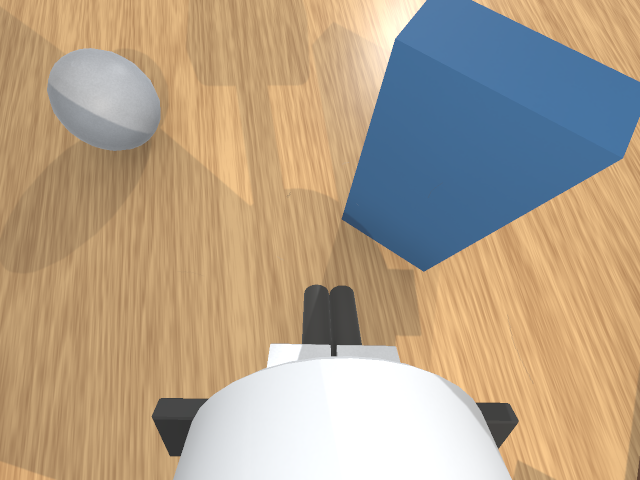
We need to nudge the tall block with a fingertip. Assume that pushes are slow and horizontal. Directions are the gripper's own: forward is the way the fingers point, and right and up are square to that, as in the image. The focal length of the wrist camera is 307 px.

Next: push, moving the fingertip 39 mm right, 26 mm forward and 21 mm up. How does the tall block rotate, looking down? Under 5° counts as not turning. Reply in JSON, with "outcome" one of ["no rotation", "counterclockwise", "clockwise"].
{"outcome": "counterclockwise"}

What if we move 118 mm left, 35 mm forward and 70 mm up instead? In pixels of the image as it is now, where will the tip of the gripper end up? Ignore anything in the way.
(57, 111)

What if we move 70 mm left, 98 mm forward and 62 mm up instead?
(215, 109)

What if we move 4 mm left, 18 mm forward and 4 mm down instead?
(319, 279)
